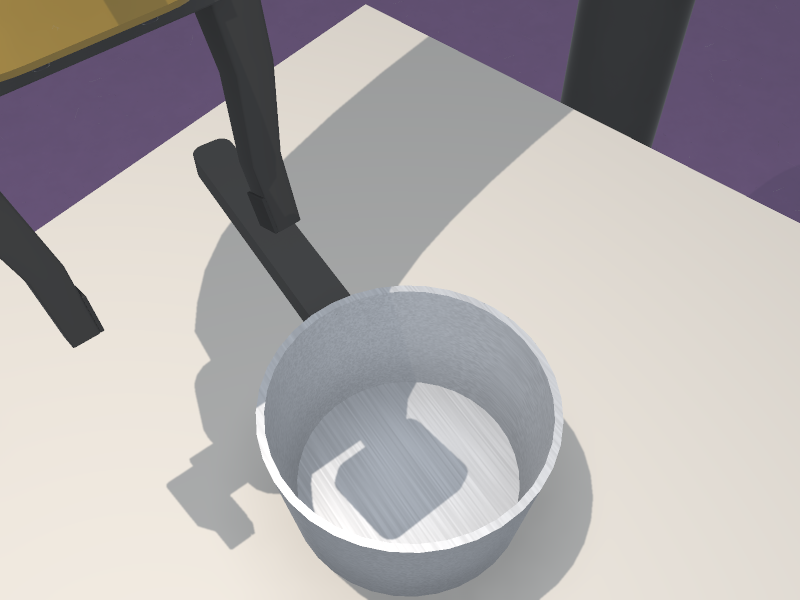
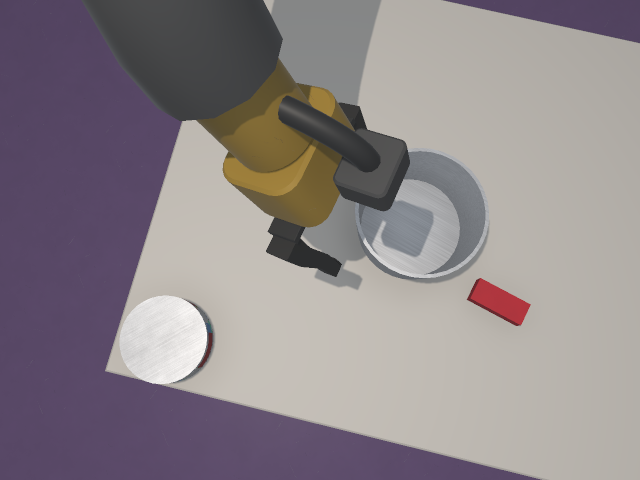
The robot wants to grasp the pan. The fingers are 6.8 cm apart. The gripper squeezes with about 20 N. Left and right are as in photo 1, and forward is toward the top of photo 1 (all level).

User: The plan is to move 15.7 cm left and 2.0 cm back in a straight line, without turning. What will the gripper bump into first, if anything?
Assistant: Nothing
